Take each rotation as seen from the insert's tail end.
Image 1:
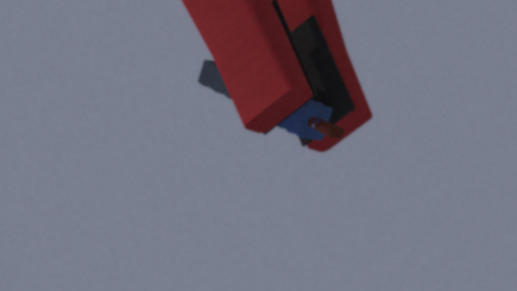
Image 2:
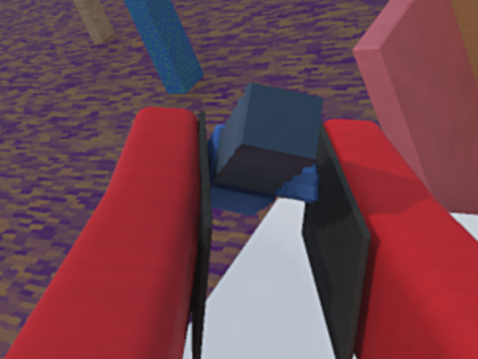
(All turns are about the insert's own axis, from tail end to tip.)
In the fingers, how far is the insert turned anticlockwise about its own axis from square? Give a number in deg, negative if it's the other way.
-7.8

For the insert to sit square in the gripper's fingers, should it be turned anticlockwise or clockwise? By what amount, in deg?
7.8 deg anticlockwise
